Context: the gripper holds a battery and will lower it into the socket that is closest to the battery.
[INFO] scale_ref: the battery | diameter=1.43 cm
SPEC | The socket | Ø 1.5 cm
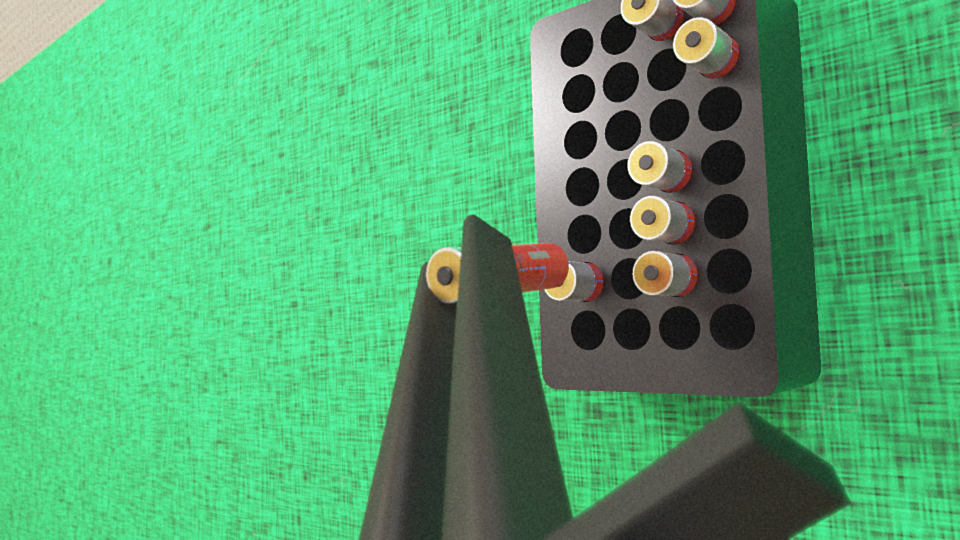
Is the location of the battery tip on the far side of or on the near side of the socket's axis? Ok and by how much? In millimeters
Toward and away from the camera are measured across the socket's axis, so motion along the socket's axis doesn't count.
2.4 mm to the far side

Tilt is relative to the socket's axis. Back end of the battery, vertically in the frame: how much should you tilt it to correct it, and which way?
5.6°, up

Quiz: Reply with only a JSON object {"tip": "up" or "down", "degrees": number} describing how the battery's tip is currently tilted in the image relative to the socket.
{"tip": "up", "degrees": 5.6}

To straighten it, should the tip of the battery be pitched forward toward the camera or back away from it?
The tip should be pitched forward toward the camera.

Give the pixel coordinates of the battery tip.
(549, 265)

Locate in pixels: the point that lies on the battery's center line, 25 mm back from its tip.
(503, 270)

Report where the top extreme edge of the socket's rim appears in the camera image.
(631, 258)

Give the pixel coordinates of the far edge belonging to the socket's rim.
(611, 277)

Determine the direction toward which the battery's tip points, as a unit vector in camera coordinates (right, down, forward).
[0.60, -0.06, 0.79]

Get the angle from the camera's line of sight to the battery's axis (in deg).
31.8

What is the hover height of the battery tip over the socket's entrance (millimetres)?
47.2

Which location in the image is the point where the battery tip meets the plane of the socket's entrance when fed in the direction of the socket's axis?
(623, 272)
